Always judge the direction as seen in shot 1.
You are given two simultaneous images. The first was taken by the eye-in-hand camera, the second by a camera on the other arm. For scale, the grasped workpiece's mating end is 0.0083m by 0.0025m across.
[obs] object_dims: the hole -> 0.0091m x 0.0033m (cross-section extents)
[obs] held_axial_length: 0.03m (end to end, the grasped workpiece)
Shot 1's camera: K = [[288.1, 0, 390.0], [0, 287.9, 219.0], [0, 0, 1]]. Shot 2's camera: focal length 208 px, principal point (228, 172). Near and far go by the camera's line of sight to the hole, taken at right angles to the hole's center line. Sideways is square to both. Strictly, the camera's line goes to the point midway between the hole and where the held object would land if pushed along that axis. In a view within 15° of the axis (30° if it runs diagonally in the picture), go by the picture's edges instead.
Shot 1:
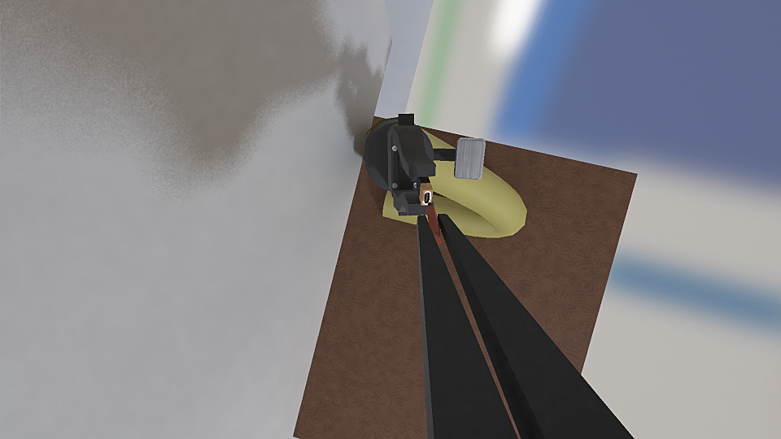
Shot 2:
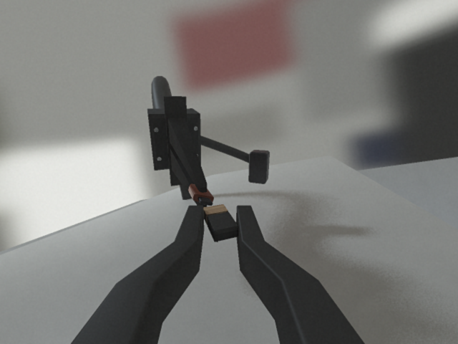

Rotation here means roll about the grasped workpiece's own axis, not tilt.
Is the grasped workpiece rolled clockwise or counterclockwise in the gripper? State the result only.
counterclockwise
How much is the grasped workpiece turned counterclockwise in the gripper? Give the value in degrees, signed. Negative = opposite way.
19
